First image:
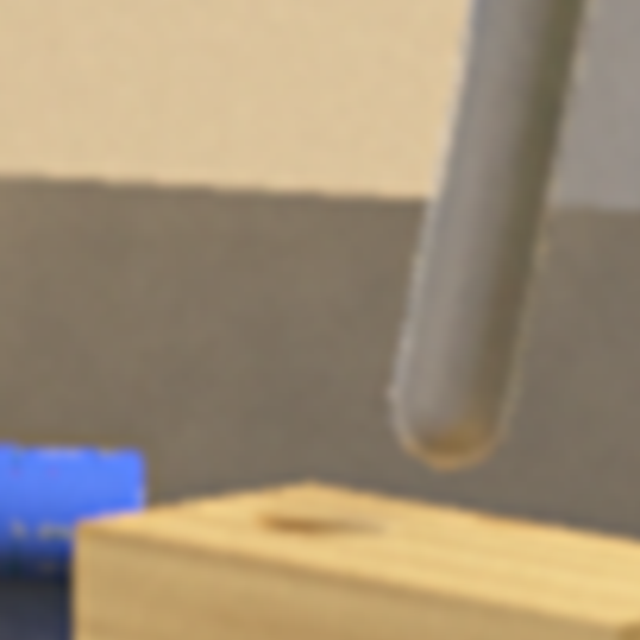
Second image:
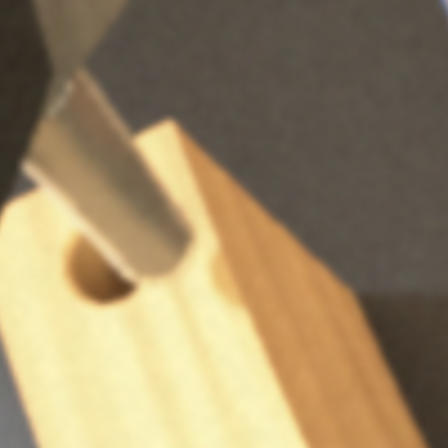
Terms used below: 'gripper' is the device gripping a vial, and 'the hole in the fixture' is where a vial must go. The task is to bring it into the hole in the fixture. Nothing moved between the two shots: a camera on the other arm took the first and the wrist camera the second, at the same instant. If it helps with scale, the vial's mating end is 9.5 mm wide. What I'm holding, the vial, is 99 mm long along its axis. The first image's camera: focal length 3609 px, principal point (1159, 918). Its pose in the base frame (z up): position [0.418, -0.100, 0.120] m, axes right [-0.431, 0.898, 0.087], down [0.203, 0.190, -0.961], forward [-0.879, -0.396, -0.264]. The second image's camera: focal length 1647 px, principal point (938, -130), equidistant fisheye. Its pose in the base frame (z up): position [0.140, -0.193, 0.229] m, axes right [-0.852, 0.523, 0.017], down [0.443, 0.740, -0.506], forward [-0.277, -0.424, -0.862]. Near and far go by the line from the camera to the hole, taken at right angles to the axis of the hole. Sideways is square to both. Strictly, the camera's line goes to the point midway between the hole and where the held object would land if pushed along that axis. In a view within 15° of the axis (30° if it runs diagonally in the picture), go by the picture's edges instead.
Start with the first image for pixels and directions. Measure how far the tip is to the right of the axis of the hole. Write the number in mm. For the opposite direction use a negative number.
+8.7
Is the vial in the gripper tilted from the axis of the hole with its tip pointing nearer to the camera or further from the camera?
nearer
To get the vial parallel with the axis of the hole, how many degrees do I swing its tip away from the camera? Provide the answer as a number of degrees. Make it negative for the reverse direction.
+3
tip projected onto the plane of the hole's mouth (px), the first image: (438, 521)
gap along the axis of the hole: 4.5 mm
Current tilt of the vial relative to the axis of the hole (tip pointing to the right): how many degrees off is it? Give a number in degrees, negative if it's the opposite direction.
-9
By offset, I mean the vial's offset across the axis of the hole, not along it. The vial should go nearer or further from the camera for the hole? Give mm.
Nearer, 3.1 mm.
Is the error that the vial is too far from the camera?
Yes
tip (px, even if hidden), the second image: (164, 254)
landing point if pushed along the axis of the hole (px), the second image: (180, 267)
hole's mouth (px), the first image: (326, 522)
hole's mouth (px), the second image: (107, 257)
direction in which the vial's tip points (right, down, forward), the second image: [-0.18, 0.49, 0.85]
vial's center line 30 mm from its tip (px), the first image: (514, 85)
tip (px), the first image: (440, 465)
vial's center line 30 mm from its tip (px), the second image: (84, 157)
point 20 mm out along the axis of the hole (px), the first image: (333, 263)
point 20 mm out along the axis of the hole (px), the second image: (23, 195)
